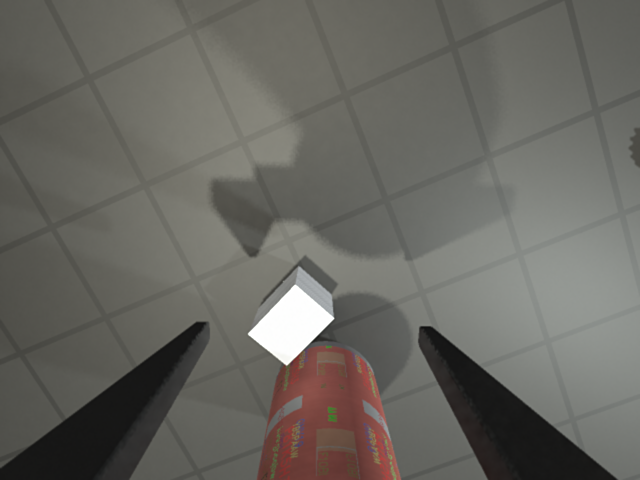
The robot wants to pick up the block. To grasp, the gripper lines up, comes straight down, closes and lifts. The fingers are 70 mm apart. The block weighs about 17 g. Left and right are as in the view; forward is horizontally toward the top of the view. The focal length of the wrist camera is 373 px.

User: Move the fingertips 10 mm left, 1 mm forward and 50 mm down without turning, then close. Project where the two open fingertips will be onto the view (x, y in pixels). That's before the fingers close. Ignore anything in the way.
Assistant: (218, 279) and (368, 282)

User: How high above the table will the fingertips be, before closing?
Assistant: 10 mm

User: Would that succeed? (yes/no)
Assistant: no
